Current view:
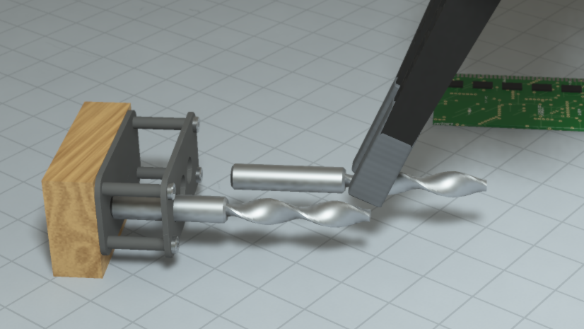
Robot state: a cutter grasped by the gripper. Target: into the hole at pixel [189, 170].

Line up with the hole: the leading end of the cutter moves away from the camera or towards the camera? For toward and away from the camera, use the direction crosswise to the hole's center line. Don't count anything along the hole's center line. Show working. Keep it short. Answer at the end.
Leading end at (232, 176), hole at (189, 170)
Gap along the axis ≈ 18.8 mm
Pushed straight in, it lands at (184, 174)
Its miss has a component of 4.8 px towards the camera
Scale that way ≈ 0.46 px/mm
Offset = 4.8 / 0.46 = 10.4 mm
So: away

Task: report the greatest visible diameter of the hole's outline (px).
27 px

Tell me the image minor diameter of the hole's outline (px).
5 px

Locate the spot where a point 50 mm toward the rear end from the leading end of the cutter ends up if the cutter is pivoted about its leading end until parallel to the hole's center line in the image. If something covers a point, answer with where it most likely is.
(360, 180)

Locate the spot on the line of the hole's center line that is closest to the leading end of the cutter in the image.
(236, 172)
